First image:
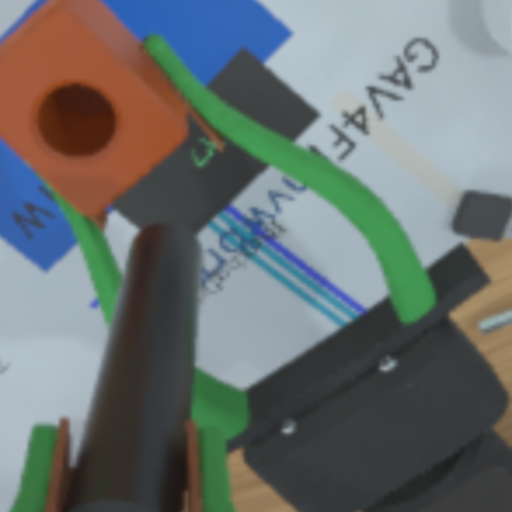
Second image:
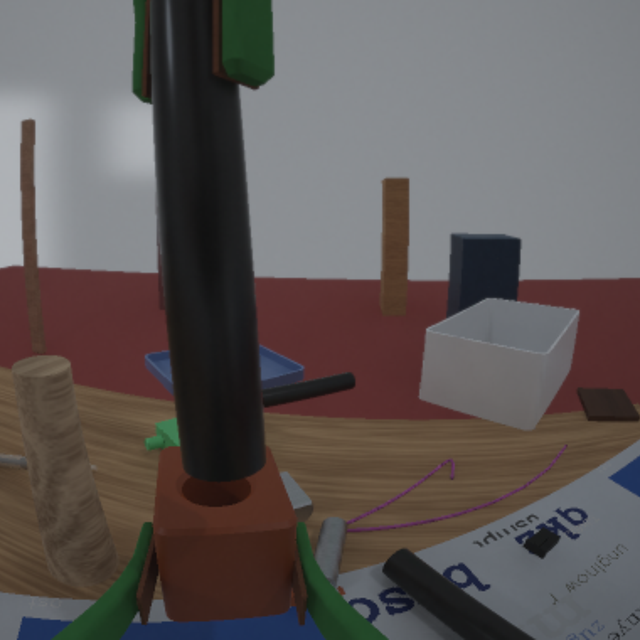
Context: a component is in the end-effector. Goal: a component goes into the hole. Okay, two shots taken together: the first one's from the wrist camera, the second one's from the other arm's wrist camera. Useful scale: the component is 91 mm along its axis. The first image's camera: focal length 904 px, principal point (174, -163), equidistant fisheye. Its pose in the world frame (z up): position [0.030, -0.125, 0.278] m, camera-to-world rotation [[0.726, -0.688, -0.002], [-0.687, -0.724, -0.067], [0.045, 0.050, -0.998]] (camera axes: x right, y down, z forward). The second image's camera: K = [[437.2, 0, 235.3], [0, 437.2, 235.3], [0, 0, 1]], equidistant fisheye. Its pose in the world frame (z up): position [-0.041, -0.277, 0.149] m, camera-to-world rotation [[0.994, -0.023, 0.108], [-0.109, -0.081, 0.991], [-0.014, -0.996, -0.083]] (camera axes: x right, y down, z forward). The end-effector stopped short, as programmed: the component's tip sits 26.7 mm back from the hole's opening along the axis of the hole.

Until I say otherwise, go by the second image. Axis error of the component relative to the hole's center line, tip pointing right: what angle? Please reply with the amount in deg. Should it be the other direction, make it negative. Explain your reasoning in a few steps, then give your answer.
Tip at (224, 460)
50 mm back along its center line: (202, 203)
If it were straight, that would be at (219, 201)
The difference has a component of 17.1 px left
At about 5.63 px/mm, that's 17.1 / 5.63 = 3.0 mm
Its back end leans asin(3.0 / 50) = 3° that way, so its tip points right
Final answer: +3
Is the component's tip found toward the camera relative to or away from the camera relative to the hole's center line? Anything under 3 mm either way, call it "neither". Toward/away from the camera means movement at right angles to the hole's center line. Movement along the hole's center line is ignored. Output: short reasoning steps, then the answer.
The second image: tip at (224, 460), hole at (216, 483)
The first image: tip at (166, 254), hole at (76, 123)
Let g be the gap along the axis, d the offset away from the second image's camera, and s the offset to the right in the second image
s ≈ 2.0 mm
In the second image it looks 4.6 mm out along the axis: 0.83 g + 0.56 d - 0.01 s = 4.6
In the first image it looks 27.1 mm across the axis (right is positive): -0.83 d + 0.56 s = 27.1
Solving: g = 26.7 mm, d = -31.3 mm
Final answer: Toward
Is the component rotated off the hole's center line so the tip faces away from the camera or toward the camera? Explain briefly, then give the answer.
If it were straight, the component would be seen about 59° from end-on
It's seen about 61° from end-on
Its back end leans 61 - 59 = 2° away from the camera, so its tip points toward the camera
Final answer: Toward
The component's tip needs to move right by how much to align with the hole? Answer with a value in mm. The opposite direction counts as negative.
-2.0
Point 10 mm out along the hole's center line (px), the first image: (72, 136)
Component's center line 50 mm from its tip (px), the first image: (145, 380)
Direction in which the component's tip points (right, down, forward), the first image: [0.06, -0.01, 1.00]
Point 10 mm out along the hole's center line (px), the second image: (215, 454)
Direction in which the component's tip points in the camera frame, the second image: [0.07, 1.00, -0.01]
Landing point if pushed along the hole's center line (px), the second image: (227, 556)
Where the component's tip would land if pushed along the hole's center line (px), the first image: (165, 207)
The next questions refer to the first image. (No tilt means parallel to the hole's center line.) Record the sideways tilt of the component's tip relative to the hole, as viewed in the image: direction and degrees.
Right, 4°
